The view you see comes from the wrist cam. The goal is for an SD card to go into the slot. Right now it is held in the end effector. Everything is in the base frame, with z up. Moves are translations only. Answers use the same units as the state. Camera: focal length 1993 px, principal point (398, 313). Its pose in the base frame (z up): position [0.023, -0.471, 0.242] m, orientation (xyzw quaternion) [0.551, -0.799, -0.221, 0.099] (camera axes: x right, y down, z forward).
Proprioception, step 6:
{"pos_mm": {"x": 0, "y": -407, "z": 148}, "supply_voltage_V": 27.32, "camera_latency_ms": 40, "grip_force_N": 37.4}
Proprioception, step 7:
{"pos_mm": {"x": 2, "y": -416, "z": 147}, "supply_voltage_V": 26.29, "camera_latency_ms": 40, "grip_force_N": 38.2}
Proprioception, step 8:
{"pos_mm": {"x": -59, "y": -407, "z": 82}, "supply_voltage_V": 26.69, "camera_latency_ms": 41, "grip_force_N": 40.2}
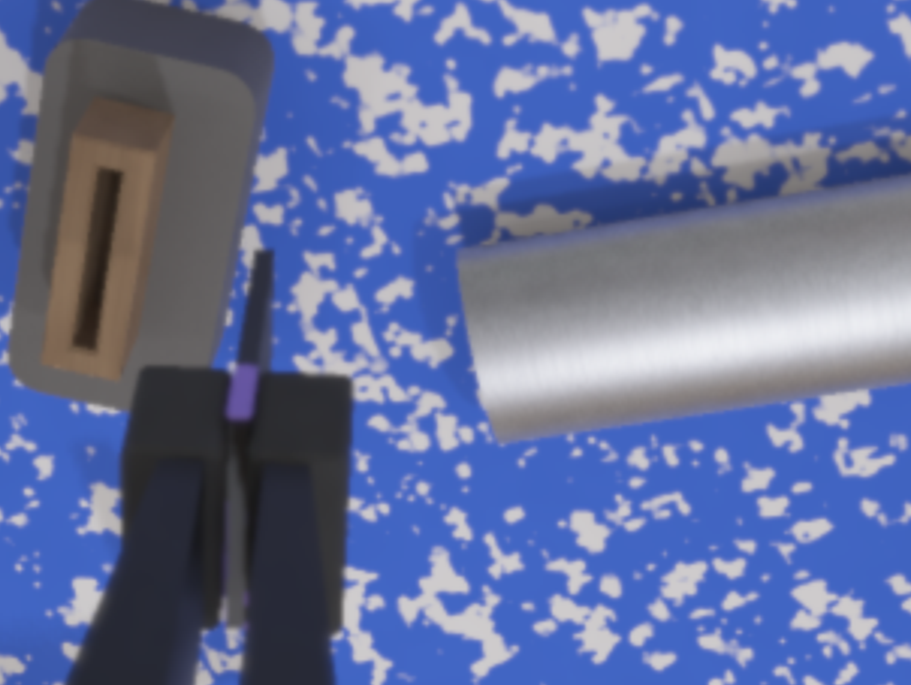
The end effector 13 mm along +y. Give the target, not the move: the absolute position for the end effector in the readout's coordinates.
{"x": -59, "y": -394, "z": 82}
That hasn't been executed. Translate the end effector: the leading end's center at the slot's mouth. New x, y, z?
{"x": -55, "y": -382, "z": 52}
